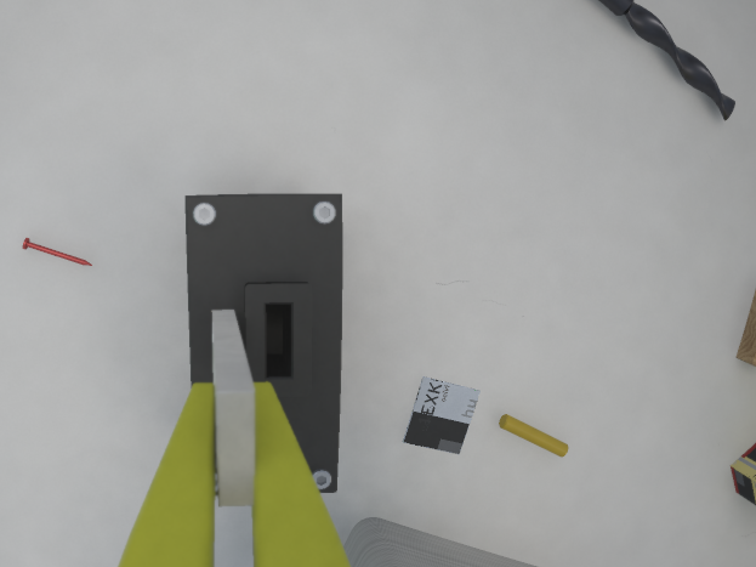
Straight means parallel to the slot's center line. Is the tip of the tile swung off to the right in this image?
No.

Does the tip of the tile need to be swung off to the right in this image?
Yes.

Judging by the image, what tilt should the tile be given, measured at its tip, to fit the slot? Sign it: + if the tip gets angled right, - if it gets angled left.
2°

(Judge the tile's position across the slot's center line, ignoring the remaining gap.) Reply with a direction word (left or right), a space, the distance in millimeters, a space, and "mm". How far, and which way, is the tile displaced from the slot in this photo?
left 15.7 mm

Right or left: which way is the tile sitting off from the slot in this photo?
left

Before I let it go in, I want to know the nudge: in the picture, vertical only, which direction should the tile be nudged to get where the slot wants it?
Up
